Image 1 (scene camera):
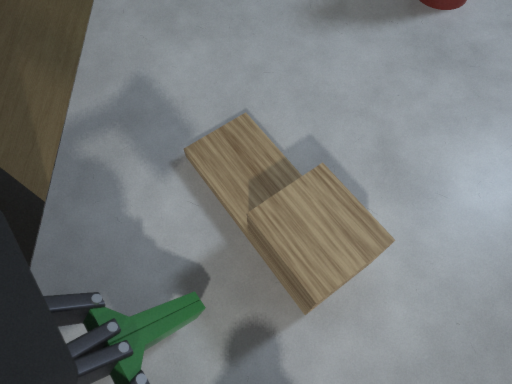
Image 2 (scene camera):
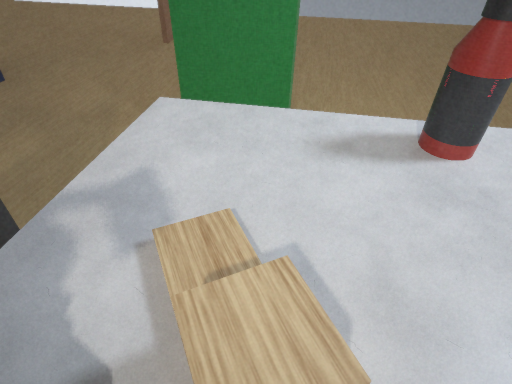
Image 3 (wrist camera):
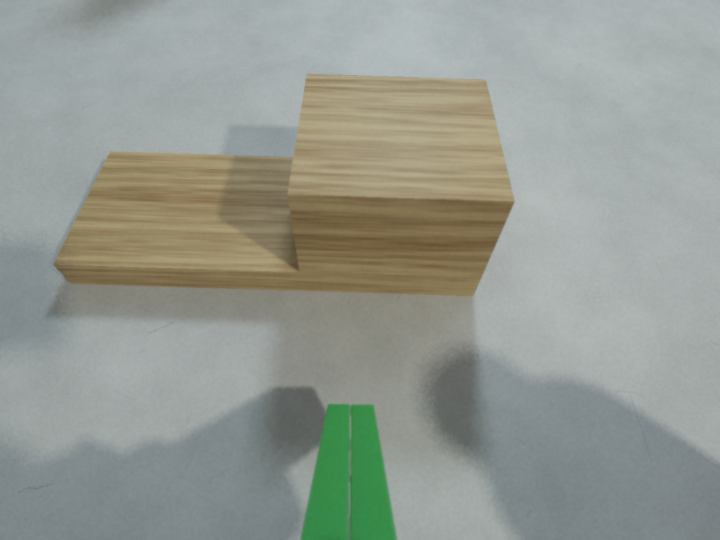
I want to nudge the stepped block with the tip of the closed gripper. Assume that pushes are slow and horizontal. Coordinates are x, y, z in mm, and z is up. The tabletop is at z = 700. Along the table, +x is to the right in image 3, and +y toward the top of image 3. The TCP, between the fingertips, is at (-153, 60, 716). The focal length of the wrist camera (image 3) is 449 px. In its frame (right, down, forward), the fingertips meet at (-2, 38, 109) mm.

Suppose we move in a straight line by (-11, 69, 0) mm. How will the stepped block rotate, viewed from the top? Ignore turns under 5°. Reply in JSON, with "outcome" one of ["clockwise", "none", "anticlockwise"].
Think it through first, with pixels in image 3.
The push goes from (350, 426) to (318, 211).
In image 3, it goes mostly up.
The center of mass is at (341, 195). Projected to the push's height, it's at (341, 200).
The push's line passes left of the center of mass.
Pushing up, left of the center of mass, turns it clockwise.
Answer: {"outcome": "clockwise"}

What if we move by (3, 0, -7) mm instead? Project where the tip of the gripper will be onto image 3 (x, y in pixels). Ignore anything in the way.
(362, 433)

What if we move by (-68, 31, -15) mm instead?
(130, 337)

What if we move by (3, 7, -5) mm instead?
(361, 406)
